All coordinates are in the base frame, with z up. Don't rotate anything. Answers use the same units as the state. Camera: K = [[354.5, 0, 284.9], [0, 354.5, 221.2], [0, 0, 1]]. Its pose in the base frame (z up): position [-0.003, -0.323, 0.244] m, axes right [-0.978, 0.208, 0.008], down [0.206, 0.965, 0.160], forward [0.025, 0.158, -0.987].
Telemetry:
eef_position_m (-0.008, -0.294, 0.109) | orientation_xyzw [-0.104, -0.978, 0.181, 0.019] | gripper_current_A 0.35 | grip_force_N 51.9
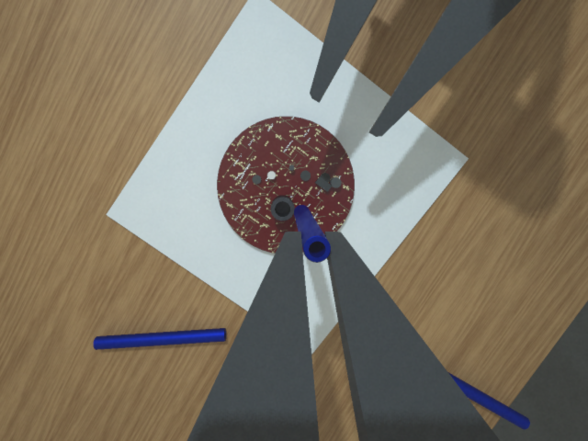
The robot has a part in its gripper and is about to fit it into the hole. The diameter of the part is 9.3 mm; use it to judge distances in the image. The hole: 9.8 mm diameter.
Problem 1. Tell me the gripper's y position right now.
-0.294 m
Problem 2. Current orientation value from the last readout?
[-0.104, -0.978, 0.181, 0.019]
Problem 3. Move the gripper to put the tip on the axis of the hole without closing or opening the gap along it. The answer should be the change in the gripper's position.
(0.011, -0.003, 0.000)
